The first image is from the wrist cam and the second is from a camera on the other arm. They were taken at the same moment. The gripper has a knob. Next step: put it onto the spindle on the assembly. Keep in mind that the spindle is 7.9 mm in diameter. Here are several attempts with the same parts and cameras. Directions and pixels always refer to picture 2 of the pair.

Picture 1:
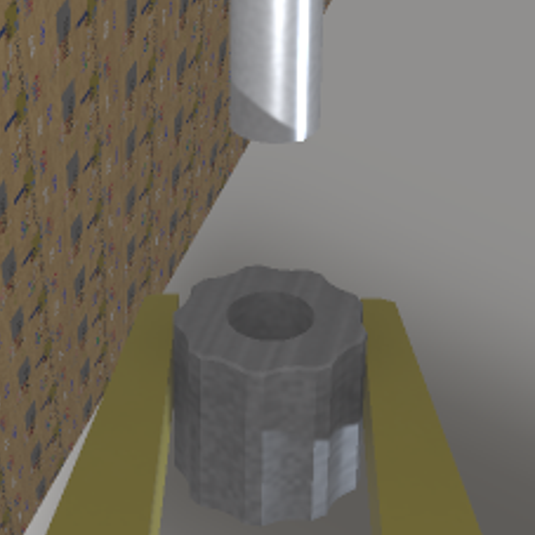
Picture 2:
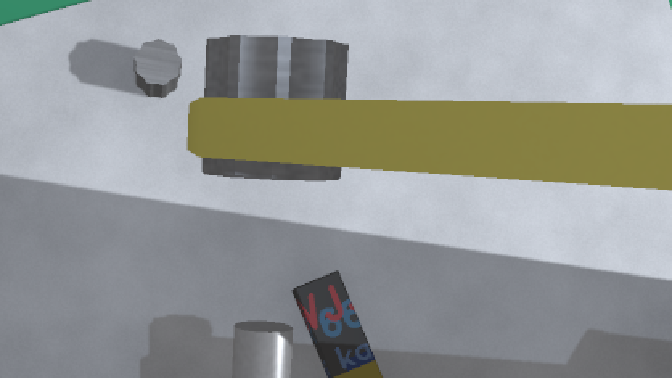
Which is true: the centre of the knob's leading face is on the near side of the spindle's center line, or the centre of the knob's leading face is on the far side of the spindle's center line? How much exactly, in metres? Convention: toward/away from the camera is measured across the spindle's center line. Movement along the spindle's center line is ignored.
0.0000 m
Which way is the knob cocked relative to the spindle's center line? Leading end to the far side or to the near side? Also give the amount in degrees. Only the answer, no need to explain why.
0°
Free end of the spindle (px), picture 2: (263, 326)

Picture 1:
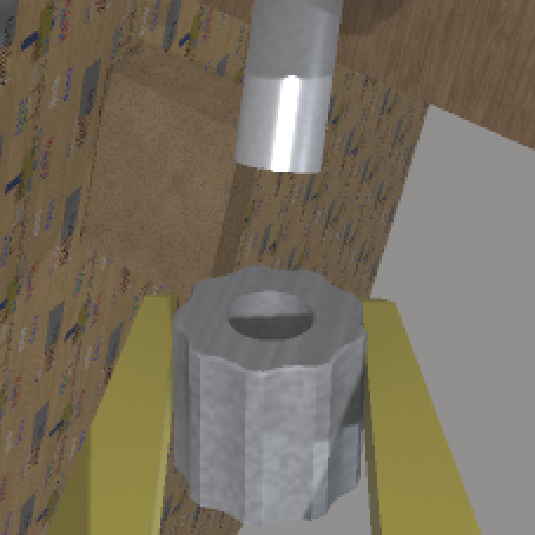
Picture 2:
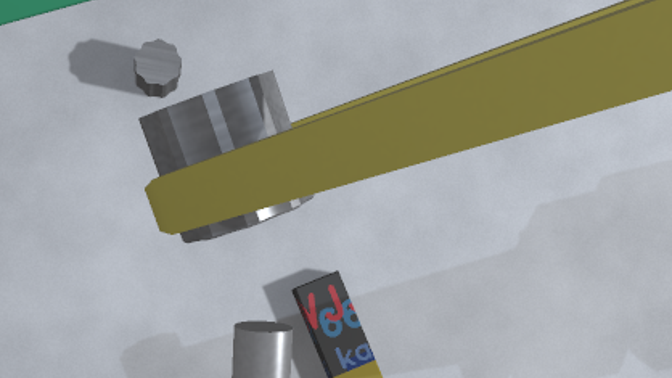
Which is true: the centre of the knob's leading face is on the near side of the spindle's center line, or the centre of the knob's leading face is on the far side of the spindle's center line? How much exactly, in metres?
Near side, 0.0008 m
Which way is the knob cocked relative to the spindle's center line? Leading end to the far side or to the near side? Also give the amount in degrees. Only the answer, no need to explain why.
Far side, 2°
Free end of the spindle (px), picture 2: (263, 326)

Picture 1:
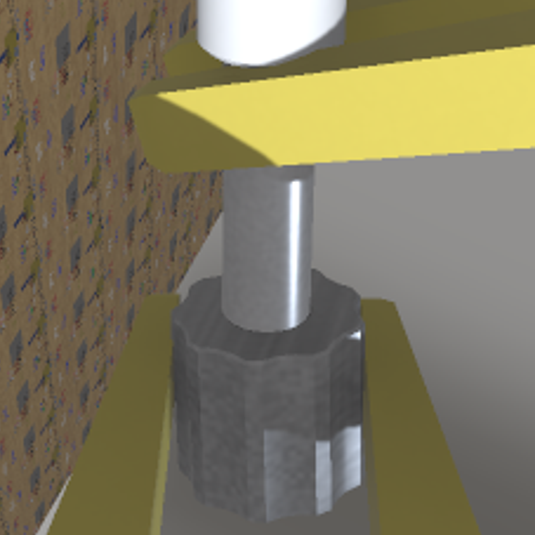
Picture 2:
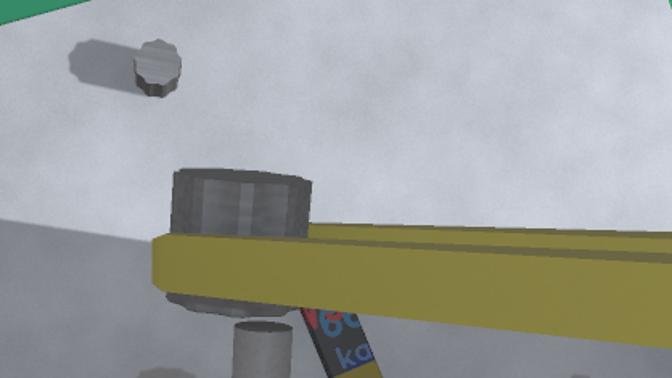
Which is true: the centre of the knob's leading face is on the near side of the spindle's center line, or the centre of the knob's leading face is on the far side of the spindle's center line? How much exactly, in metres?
Far side, 0.0008 m
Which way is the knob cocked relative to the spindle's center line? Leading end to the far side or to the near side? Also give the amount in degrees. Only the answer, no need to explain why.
Far side, 3°
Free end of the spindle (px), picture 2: (263, 326)
